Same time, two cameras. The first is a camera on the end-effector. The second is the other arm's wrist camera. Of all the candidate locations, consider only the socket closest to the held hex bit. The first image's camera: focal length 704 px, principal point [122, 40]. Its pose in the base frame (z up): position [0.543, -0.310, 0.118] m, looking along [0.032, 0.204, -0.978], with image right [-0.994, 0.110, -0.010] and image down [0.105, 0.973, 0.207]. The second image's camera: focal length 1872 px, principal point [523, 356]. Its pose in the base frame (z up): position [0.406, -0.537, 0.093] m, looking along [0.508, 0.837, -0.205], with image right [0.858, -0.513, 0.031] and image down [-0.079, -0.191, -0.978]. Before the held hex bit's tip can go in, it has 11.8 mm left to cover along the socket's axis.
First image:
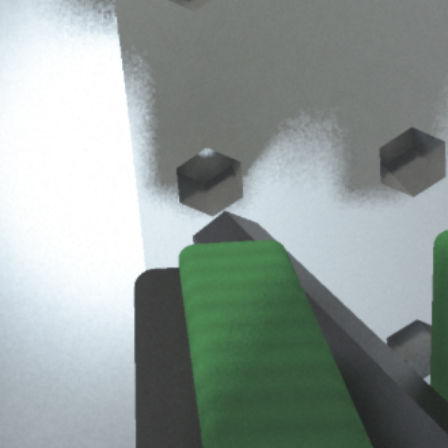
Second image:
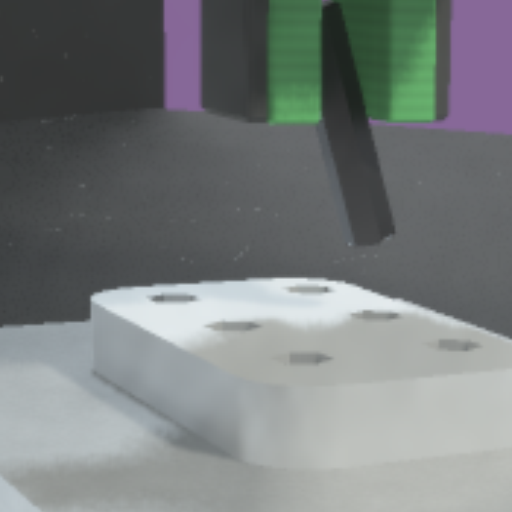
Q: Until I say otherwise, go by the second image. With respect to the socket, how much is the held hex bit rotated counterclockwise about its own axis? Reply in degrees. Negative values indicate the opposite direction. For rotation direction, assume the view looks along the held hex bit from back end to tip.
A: -2
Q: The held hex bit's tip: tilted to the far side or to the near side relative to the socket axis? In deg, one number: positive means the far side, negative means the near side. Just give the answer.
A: 7
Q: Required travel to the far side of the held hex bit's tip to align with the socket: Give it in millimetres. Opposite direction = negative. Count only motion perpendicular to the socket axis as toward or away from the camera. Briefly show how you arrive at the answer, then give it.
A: The second image: tip at [371, 240], socket at [375, 315]
The first image: tip at [224, 245], socket at [210, 182]
Let g be the gap along the axis, d the offset away from the second image's camera, and s the offset to the right in the second image
s ≈ -0.9 mm
In the second image it looks 11.9 mm out along the axis: 0.98 g + 0.18 d = 11.9
In the first image it looks 6.6 mm out along the axis: 0.41 g + 0.74 d - 0.54 s = 6.6
Solving: g = 11.8 mm, d = 1.7 mm
So: -1.7
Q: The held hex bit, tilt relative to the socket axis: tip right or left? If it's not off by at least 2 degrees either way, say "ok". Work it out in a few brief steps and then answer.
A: Tip at [371, 240]
30 mm back along its center line: [325, 56]
If it were straight, that would be at [373, 48]
The difference has a component of 48.3 px left
At about 6.51 px/mm, that's 48.3 / 6.51 = 7.4 mm
Its back end leans asin(7.4 / 30) = 14° that way, so its tip points right
So: Right
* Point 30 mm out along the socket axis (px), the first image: [253, 336]
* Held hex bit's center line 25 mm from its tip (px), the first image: [366, 405]
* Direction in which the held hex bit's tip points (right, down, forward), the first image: [-0.26, -0.18, 0.95]
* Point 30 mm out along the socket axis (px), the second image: [378, 126]
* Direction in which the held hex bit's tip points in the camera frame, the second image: [0.21, 0.92, 0.33]
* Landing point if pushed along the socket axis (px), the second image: [370, 313]
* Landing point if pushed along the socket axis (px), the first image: [211, 197]
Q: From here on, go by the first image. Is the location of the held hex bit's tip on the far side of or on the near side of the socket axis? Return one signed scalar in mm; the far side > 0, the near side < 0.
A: 2.0
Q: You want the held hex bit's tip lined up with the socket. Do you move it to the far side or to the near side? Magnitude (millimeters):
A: Near side, 2.0 mm
